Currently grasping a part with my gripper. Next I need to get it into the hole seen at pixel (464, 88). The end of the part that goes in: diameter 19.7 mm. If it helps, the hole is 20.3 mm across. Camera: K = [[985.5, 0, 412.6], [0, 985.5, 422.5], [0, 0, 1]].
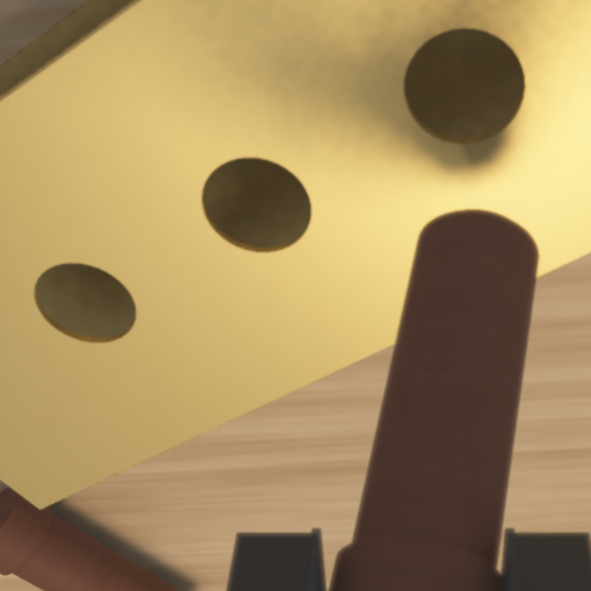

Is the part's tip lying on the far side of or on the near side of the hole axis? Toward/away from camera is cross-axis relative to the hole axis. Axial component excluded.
Far side

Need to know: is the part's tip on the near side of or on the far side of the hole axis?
Far side

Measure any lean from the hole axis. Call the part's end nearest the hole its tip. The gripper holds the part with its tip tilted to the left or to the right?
The tip is tilted to the right.

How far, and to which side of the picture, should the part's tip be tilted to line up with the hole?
9° to the left

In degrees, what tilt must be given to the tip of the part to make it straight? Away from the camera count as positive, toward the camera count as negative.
+15°

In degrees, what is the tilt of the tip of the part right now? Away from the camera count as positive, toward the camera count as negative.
-15°

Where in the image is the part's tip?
(479, 242)

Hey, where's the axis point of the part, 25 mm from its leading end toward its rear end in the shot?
(456, 371)

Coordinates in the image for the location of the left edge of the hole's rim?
(403, 91)

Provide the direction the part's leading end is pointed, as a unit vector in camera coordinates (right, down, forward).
[0.17, -0.86, 0.49]

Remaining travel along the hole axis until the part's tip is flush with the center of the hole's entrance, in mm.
22.4 mm

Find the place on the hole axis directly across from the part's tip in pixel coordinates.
(464, 157)

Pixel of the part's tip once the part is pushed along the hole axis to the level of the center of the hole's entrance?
(477, 170)

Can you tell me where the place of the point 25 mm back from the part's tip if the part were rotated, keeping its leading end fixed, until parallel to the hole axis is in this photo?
(482, 342)
